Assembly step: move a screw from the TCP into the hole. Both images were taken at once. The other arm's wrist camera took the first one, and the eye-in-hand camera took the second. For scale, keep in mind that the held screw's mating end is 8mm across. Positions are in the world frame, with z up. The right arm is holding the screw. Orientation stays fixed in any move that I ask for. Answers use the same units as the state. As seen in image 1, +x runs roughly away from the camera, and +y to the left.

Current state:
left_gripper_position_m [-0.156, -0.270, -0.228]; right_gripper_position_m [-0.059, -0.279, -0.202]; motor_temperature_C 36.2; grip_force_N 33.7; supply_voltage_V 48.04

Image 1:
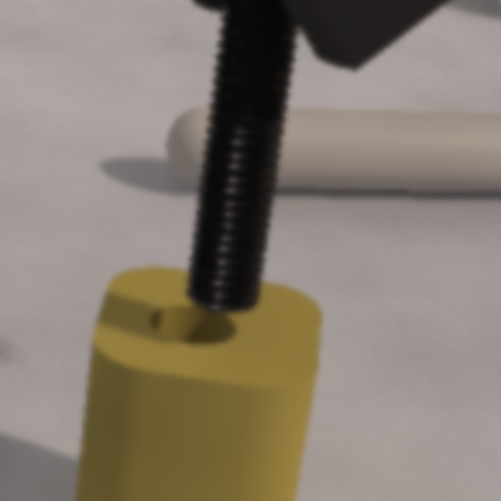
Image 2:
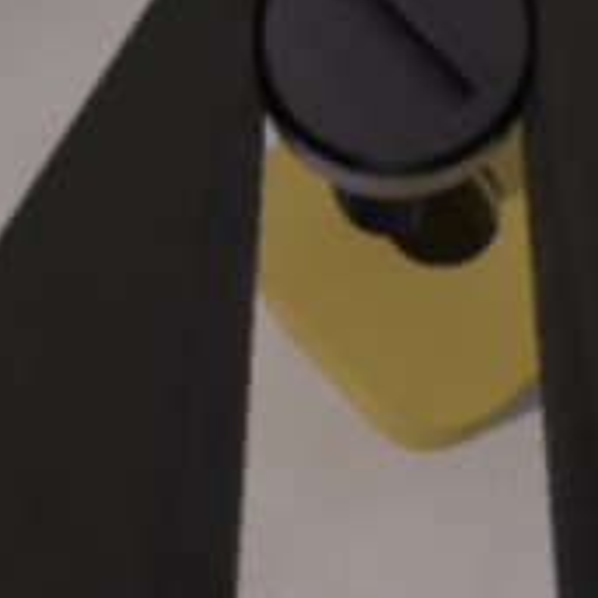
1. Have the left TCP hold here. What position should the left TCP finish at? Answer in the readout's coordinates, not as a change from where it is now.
[-0.156, -0.270, -0.228]
